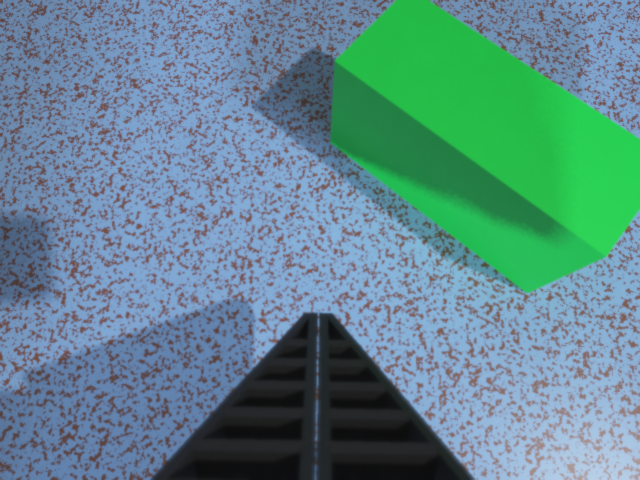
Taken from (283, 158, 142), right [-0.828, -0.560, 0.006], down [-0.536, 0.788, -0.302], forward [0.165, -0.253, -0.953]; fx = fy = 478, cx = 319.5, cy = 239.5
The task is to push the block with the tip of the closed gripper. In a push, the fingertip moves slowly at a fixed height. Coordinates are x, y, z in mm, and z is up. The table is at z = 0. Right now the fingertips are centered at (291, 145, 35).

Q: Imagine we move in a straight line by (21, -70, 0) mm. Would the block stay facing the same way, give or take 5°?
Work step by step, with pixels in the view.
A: The push goes from (318, 321) to (401, 61).
In the view, it goes mostly up.
The center of mass is at (472, 150). Projected to the push's height, it's at (489, 122).
The push's line passes left of the center of mass.
Pushing up, left of the center of mass, turns it clockwise.
Answer: No

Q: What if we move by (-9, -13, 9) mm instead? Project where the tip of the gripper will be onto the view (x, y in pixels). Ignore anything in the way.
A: (387, 290)
